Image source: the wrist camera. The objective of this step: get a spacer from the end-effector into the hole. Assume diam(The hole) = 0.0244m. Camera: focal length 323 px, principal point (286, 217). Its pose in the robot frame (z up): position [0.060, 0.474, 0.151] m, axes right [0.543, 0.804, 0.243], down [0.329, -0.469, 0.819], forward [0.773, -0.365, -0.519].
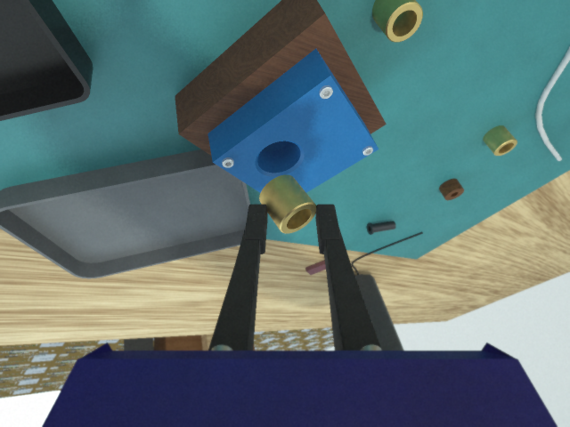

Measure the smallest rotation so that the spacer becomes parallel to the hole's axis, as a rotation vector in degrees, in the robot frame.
[15, -8, 0]

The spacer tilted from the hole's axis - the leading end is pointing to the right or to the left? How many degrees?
17 degrees left

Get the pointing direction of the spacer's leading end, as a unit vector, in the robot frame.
[-0.14, -0.26, -0.96]

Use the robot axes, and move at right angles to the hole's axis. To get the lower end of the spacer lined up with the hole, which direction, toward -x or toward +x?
+x

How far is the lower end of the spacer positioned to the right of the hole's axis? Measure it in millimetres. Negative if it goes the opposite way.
-5.7

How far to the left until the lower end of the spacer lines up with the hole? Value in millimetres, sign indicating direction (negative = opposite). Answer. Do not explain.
-5.7

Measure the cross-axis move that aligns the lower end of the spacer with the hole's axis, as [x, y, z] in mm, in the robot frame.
[11.7, 1.1, 0.0]

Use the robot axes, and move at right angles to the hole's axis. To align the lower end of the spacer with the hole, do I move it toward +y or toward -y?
+y

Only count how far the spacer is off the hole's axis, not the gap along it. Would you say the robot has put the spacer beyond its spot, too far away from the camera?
No

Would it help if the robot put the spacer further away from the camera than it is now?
Yes

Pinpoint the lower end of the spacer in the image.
(277, 190)

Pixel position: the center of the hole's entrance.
(279, 159)

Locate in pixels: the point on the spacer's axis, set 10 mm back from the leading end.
(288, 205)

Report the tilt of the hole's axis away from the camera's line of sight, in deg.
49

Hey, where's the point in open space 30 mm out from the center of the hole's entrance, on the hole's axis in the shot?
(293, 203)

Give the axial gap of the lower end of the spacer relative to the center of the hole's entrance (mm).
27.0

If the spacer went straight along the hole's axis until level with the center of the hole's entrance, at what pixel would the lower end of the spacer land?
(265, 150)

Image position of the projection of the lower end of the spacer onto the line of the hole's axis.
(292, 198)

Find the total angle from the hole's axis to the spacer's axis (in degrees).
17
